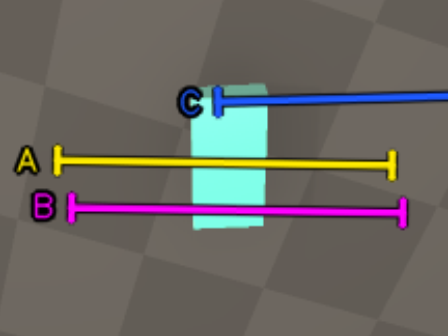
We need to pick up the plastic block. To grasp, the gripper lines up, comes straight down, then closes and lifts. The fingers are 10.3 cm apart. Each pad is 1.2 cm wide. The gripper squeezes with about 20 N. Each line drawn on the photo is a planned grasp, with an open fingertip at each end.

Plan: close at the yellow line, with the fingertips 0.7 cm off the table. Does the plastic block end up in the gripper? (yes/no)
yes
